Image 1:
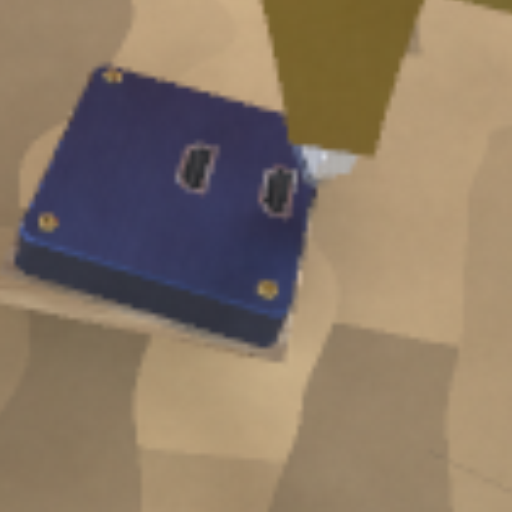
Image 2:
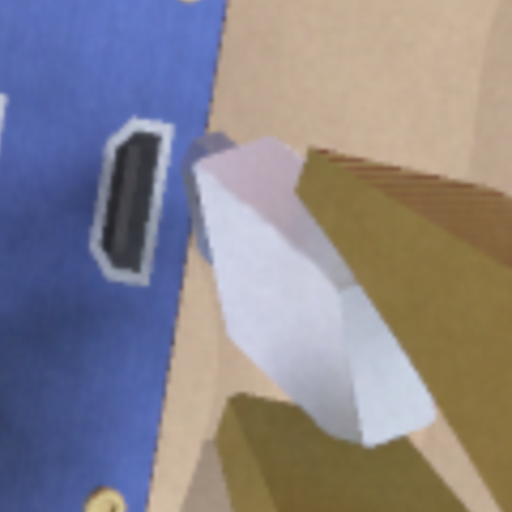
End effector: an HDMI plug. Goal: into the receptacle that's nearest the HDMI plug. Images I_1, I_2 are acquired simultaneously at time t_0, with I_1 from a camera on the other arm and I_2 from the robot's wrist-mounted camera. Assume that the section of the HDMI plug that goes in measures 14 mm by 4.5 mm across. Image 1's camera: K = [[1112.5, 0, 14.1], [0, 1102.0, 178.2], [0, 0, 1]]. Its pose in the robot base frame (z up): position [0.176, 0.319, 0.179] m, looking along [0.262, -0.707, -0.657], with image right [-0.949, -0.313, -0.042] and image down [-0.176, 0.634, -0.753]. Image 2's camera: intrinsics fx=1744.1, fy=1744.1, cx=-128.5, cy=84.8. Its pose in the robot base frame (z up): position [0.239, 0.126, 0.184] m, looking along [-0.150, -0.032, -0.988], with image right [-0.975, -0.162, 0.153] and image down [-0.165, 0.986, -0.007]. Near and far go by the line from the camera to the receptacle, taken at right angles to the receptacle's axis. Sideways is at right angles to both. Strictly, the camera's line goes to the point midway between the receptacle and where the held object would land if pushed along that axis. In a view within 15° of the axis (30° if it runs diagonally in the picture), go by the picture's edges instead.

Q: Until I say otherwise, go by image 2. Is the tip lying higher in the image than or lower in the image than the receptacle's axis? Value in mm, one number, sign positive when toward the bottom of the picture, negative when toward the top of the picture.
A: -1.3
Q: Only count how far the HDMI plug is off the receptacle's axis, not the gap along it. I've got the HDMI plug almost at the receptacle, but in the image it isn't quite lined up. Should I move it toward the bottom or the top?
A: bottom
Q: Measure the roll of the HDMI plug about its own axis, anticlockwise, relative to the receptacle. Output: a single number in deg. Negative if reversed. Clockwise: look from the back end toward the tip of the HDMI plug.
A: 29
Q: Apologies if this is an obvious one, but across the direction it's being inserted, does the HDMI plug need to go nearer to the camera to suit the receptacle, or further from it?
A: nearer
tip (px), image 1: (307, 161)
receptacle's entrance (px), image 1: (277, 190)
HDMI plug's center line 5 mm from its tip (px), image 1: (312, 149)
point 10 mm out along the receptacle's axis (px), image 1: (289, 157)
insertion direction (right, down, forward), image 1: [-0.10, 0.72, 0.69]
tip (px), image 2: (209, 200)
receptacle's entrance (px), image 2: (129, 200)
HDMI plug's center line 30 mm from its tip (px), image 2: (361, 334)
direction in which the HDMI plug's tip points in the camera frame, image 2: [-0.23, -0.30, 0.92]
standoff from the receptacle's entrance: 9.4 mm
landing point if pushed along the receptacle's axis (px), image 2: (165, 193)
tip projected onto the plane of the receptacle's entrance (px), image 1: (295, 191)
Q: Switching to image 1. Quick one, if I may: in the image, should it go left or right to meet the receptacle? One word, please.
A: left
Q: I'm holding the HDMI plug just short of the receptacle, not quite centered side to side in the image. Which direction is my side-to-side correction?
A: Leftward.
